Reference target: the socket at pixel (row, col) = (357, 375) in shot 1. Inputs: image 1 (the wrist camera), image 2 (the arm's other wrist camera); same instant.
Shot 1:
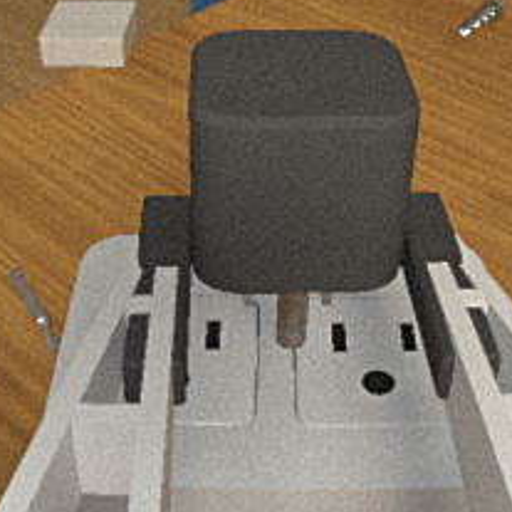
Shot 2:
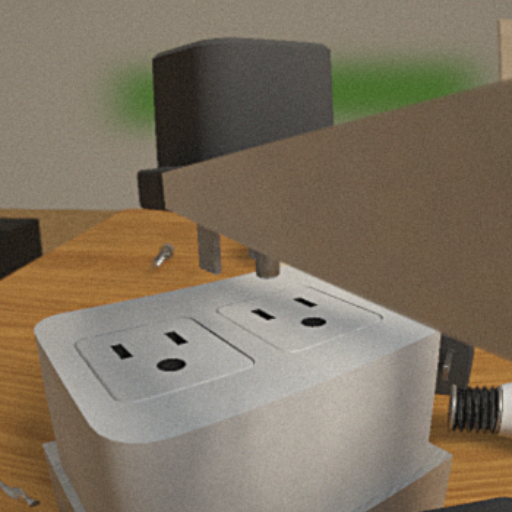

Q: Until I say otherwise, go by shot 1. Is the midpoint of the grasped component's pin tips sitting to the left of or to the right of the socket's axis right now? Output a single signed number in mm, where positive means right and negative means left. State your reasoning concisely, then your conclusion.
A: Leading end at (288, 316), socket at (375, 357)
Gap along the axis ≈ 15.6 mm
Pushed straight in, it lands at (285, 379)
Its miss has a component of 88.1 px left
Scale that way ≈ 5.71 px/mm
Offset = 88.1 / 5.71 = 15.4 mm
Answer: -15.4
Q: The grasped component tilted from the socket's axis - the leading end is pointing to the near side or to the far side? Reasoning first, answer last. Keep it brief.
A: Leading end at (288, 316)
30 mm back along its center line: (297, 159)
If it were straight, that would be at (295, 164)
The difference has a component of 5.1 px to the far side
At about 4.1 px/mm, that's 5.1 / 4.1 = 1.2 mm
Its tail end leans asin(1.2 / 30) = 2° that way, so its leading end points to the near side
Answer: Near side
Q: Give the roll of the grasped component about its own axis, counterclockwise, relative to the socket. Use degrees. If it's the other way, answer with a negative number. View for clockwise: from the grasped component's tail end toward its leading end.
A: +3
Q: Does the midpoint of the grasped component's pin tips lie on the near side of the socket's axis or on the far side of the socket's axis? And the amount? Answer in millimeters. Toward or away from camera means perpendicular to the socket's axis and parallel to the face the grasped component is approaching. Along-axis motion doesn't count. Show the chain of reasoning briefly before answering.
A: Shot 1: leading end at (288, 316), socket at (375, 357)
Shot 2: leading end at (250, 270), socket at (297, 314)
Let g be the gap along the axis, d the offset away from shot 1's camera, and s the offset to the right in shot 1
s ≈ -15.4 mm
In shot 1 it looks 4.7 mm out along the axis: 0.68 g + 0.73 d + 0.05 s = 4.7
In shot 2 it looks 9.0 mm out along the axis: 0.92 g + 0.33 d + 0.2 s = 9.0
Solving: g = 15.7 mm, d = -7.1 mm
Answer: Near side, 7.1 mm
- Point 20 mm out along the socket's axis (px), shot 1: (387, 274)
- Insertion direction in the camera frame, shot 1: [0.02, 0.84, 0.55]
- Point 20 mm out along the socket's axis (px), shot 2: (296, 232)
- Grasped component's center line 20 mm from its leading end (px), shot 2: (245, 172)
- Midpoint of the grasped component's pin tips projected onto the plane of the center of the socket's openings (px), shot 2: (252, 340)
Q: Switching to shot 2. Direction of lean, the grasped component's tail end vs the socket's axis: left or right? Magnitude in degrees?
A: Left, 1°
